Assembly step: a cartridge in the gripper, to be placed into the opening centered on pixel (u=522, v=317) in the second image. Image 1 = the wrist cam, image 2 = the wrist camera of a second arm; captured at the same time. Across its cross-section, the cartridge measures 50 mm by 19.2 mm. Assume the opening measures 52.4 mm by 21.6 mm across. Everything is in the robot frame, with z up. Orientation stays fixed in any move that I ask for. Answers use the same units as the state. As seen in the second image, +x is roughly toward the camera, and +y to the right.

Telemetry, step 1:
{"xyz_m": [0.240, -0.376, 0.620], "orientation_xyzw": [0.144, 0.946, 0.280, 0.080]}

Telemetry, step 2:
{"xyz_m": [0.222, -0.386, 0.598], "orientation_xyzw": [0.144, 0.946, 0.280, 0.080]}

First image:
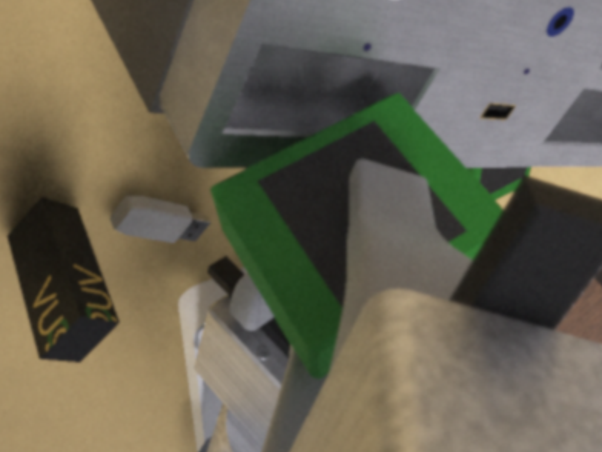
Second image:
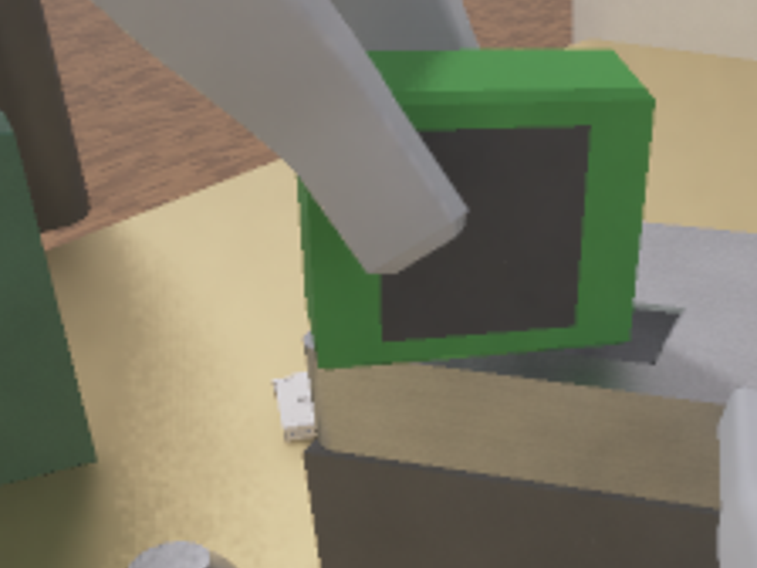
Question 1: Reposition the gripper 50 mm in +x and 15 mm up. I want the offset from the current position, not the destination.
[0.050, 0.000, 0.015]

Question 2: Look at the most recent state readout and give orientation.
[0.144, 0.946, 0.280, 0.080]

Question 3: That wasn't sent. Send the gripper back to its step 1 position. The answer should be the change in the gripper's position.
[0.018, 0.010, 0.022]
